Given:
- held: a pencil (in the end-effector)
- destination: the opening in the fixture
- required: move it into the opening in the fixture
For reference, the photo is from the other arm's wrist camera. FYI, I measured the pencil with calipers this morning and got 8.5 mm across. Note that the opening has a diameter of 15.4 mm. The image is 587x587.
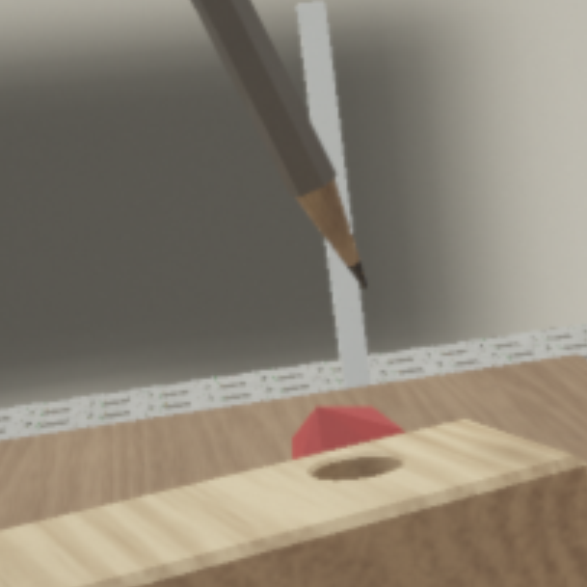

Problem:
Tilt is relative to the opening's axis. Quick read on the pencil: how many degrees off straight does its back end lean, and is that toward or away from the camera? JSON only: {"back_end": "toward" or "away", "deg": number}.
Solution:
{"back_end": "toward", "deg": 9.1}
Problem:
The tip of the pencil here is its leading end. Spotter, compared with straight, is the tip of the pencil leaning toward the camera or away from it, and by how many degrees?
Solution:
Away from the camera, 9.1°
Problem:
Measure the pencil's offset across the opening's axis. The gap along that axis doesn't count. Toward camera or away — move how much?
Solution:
6 mm toward the camera.
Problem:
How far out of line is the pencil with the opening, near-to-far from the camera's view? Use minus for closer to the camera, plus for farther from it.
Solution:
+6 mm
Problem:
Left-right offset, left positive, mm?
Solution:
-5 mm
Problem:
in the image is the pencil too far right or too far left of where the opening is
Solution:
too far right
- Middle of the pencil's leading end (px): (365, 287)
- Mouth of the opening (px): (357, 465)
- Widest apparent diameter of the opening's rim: 93 px
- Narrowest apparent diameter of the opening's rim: 24 px
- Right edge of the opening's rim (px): (403, 459)
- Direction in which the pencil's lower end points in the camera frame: [0.40, 0.84, 0.37]
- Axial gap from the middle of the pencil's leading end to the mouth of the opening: 29 mm
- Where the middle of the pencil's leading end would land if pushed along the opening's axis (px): (385, 452)
